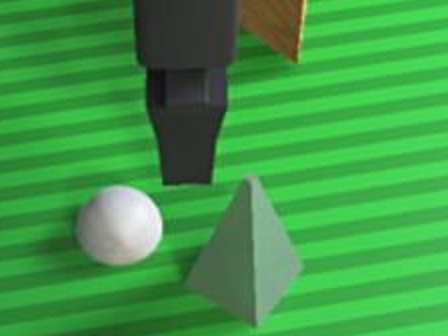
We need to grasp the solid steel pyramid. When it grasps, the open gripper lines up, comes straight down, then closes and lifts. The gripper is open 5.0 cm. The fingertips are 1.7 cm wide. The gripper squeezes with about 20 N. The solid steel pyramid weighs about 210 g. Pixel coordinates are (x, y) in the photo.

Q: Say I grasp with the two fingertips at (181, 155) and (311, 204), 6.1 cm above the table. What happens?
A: It's held firmly, and lifts cleanly.
